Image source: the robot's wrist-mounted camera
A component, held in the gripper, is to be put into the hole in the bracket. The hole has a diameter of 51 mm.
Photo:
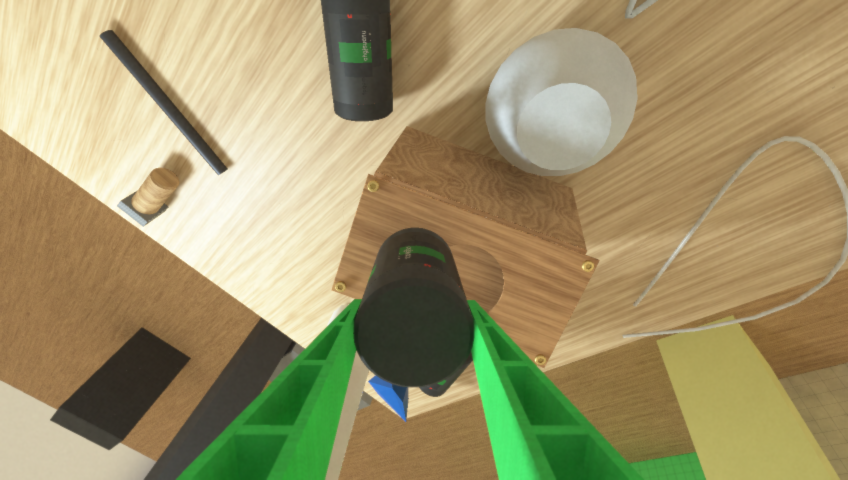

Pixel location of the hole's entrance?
(463, 283)
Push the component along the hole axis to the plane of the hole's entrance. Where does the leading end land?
(417, 256)
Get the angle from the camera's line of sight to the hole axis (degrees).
21 deg
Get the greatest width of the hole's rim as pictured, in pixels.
82 px
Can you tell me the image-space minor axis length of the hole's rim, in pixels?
76 px
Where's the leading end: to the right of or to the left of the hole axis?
left
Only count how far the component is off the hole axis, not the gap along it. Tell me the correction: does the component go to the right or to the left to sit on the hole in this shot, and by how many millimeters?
To the right, 29.7 millimeters
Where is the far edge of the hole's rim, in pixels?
(459, 320)
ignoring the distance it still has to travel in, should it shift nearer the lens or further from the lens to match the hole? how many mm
further from the lens, 14.9 mm
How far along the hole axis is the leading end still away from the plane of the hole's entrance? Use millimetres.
15.6 mm
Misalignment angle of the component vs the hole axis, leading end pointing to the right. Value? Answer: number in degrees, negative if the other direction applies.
-5
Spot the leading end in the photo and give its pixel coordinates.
(414, 264)
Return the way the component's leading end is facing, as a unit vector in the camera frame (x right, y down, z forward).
[-0.02, -0.26, 0.97]
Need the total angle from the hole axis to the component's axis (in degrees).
5 deg
